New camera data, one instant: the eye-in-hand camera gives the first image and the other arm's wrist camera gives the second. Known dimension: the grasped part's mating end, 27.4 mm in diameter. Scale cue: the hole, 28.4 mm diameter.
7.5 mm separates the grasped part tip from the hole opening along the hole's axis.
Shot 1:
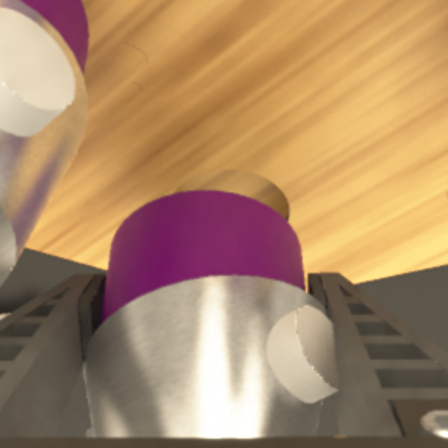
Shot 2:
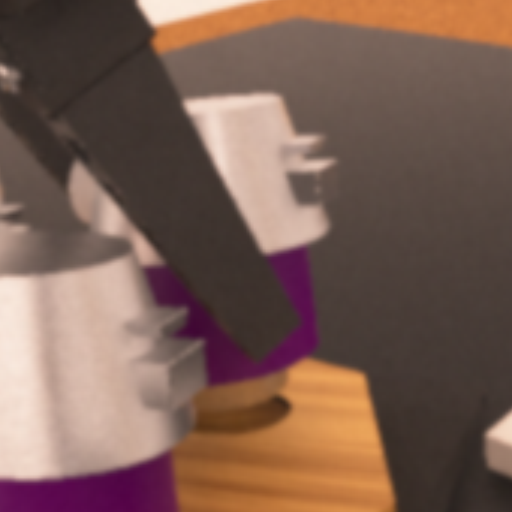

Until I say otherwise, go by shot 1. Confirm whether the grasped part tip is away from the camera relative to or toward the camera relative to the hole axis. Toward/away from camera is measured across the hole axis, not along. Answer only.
Toward

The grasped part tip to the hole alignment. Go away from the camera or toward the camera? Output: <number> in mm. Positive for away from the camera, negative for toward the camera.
1.4

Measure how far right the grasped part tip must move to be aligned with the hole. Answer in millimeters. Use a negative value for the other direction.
5.0

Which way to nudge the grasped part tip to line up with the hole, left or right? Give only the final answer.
Right

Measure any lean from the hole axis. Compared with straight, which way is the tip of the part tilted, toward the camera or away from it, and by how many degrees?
Away from the camera, 4°

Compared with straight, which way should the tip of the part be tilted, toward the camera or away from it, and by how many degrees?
Toward the camera, 4°
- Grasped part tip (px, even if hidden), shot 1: (206, 234)
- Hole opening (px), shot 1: (228, 214)
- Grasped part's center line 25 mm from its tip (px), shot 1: (205, 322)
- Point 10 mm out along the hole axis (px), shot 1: (228, 247)
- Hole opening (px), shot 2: (229, 410)
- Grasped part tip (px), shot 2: (228, 387)
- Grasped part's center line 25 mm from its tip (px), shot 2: (212, 277)
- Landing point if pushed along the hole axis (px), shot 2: (231, 418)
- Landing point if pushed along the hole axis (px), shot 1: (207, 209)
